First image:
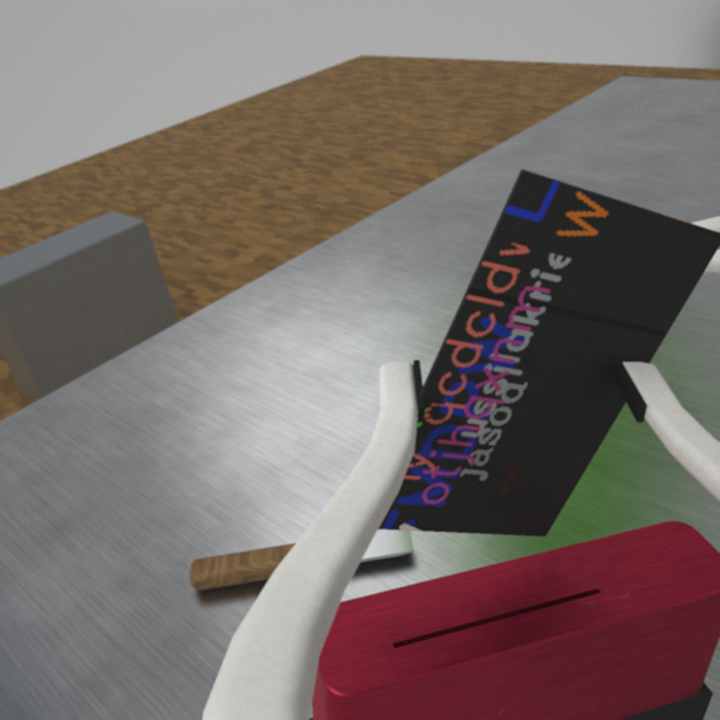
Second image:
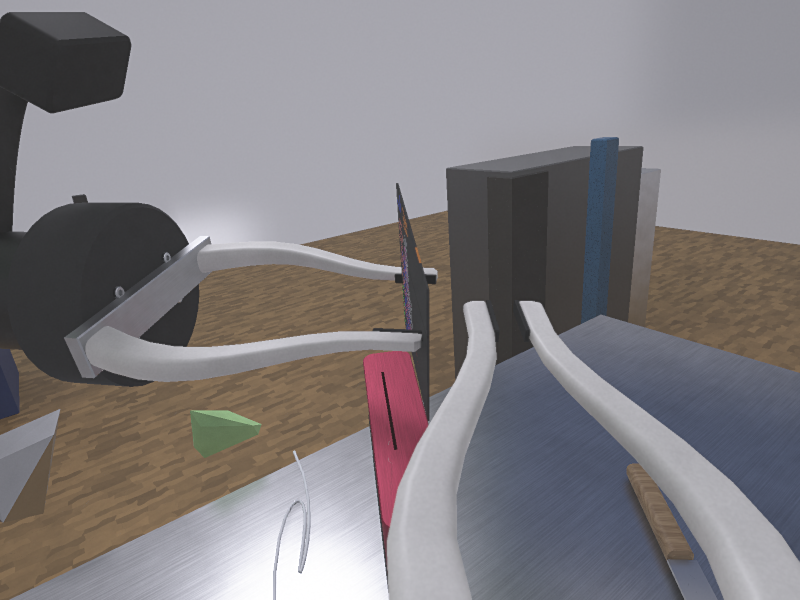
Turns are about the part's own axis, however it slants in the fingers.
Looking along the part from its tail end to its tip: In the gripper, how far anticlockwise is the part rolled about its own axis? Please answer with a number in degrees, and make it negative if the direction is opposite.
20
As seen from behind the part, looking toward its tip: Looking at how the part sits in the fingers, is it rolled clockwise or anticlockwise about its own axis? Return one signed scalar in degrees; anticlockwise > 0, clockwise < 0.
20
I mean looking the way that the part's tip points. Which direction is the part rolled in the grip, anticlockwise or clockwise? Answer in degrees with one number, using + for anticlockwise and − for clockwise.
20
